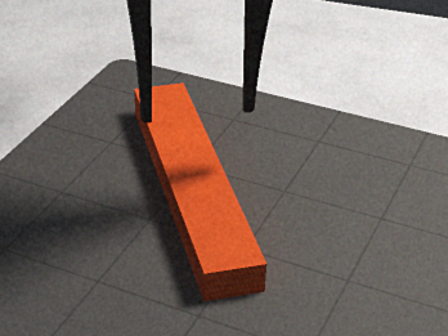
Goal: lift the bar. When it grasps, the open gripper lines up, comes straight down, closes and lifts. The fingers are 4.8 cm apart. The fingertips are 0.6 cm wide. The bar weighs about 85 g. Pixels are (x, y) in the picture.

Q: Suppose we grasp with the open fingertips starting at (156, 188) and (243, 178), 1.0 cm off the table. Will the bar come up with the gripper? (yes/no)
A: yes
